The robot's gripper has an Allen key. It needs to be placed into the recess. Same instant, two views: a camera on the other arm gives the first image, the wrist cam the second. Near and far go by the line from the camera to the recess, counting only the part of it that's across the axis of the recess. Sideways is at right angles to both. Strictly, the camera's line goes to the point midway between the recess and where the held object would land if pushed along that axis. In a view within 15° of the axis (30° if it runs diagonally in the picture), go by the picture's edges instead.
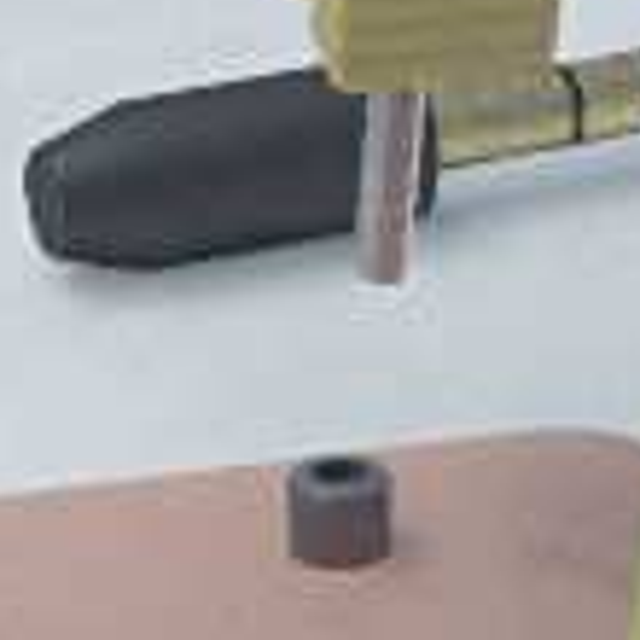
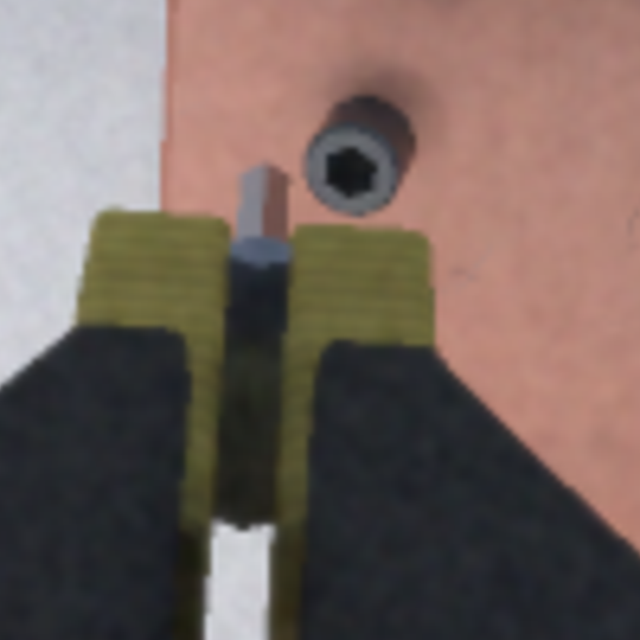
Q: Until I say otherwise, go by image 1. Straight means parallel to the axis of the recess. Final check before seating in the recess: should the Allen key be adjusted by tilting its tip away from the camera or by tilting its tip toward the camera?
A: It should be adjusted by tilting its tip 12° toward the camera.
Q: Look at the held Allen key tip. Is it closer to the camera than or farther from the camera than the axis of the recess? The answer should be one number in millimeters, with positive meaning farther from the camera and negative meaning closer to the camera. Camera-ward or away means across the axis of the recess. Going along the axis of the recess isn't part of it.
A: +3.6
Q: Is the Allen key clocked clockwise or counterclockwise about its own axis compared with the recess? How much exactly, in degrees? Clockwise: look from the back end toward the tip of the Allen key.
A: Can't tell exactly from this view: probably between 12° clockwise and 16° counterclockwise. I'd look again from closer, or from another side.
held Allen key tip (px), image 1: (381, 273)
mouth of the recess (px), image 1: (339, 471)
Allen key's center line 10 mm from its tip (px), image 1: (394, 122)
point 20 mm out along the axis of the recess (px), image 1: (337, 142)
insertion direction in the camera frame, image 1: [0.06, 0.86, 0.50]
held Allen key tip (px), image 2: (264, 186)
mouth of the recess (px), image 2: (350, 172)
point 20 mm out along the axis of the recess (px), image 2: (270, 314)
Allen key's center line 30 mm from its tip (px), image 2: (248, 440)
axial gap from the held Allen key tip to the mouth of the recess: 10.7 mm
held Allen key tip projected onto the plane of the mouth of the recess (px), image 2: (308, 116)
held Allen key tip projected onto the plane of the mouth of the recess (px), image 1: (380, 445)
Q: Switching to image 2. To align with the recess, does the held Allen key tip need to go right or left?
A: right
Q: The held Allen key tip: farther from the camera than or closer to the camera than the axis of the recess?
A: closer
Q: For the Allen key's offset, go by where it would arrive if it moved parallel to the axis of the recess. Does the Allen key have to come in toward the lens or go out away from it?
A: out
